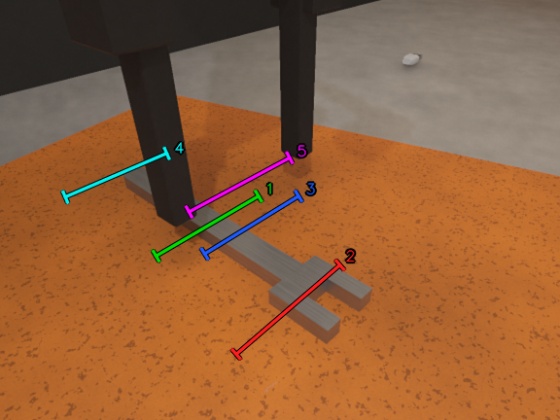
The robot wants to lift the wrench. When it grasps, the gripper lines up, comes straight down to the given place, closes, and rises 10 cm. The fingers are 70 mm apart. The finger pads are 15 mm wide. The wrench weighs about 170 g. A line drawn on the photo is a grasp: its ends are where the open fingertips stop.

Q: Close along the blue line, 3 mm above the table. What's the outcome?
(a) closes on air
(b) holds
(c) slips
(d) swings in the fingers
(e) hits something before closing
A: b
